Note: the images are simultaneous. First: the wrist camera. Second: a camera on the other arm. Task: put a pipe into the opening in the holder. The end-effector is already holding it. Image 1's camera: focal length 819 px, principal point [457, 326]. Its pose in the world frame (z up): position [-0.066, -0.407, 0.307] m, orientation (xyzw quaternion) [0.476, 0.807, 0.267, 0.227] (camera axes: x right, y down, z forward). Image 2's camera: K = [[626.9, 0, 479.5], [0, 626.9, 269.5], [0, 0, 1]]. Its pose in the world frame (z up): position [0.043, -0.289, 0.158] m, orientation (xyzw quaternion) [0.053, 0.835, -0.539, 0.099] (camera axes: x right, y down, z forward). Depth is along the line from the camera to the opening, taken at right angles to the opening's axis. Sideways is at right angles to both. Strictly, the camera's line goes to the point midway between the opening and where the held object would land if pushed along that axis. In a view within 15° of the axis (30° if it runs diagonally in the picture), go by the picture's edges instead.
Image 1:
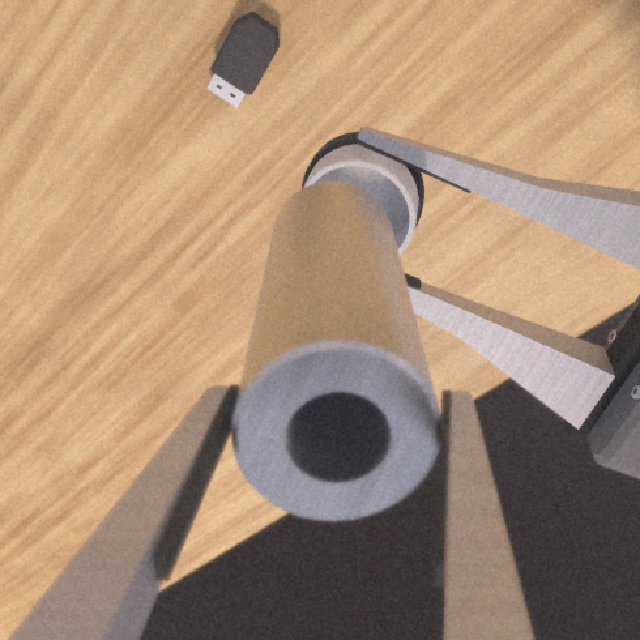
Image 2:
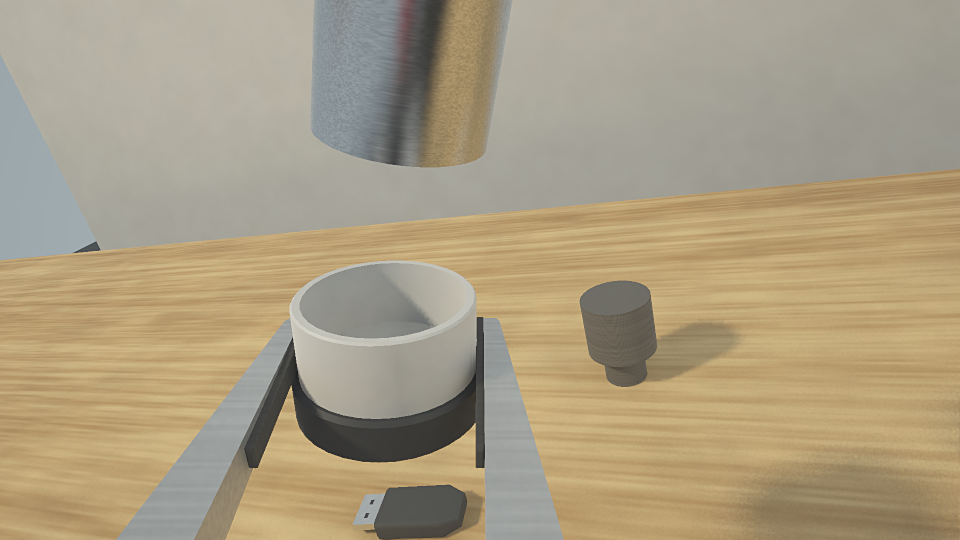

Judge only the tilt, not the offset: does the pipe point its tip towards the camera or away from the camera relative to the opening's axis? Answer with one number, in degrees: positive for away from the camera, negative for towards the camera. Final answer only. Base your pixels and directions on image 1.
+9

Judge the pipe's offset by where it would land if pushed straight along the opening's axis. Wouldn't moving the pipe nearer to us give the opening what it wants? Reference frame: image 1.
No

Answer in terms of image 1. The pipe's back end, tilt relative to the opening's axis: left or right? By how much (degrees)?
Right, 6°

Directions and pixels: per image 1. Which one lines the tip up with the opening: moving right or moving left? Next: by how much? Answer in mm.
Right, 4 mm

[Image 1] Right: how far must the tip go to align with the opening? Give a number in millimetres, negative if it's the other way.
+4

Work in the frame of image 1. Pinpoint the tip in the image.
[333, 240]

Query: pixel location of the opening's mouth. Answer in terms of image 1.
[356, 217]

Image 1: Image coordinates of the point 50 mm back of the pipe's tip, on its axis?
[335, 313]

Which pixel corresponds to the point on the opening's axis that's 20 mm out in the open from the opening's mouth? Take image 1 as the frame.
[347, 245]

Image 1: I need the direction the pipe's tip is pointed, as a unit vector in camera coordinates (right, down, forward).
[-0.14, -0.39, 0.91]

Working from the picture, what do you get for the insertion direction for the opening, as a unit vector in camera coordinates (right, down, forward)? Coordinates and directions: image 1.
[0.01, -0.49, 0.87]

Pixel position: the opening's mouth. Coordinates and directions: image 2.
[384, 296]

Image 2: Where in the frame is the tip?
[400, 133]

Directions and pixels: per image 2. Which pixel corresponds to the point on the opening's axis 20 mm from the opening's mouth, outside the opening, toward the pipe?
[377, 193]

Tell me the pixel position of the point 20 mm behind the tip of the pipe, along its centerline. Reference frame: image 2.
[412, 12]

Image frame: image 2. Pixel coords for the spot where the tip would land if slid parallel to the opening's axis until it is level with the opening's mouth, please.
[408, 286]

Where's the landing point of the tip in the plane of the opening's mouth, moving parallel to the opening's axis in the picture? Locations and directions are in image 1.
[348, 199]
